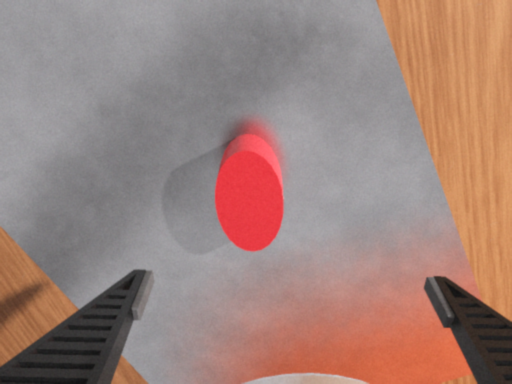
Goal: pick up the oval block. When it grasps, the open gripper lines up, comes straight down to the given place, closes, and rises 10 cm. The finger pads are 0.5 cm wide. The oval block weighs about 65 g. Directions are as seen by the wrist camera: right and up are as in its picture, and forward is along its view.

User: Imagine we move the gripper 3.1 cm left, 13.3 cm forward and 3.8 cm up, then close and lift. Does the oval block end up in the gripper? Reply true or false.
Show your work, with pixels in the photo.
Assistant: Open fingertips: (156, 176) and (294, 178)
Their height above the table: 1.5 cm
Way in: clear.
The fingers overlap it by 1.4 cm from their tips.
Width at the pads: 4.1 cm
Once gripped, the pads press on it about 15° from head-on.
Weight: about 65 g
Center of mass: (250, 193), 1.2 cm horizontally from the middle of where it's gripped
The pads can hold that.
Answer: true
